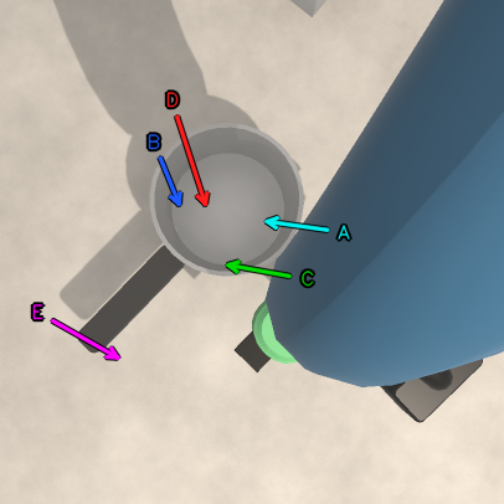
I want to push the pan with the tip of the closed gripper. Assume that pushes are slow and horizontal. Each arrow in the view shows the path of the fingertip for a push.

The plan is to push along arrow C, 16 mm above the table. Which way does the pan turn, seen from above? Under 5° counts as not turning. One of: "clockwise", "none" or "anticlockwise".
clockwise

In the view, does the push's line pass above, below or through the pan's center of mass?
Below it

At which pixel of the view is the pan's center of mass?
(221, 211)

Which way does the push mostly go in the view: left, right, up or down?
left

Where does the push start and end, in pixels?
From (289, 276) to (228, 265)
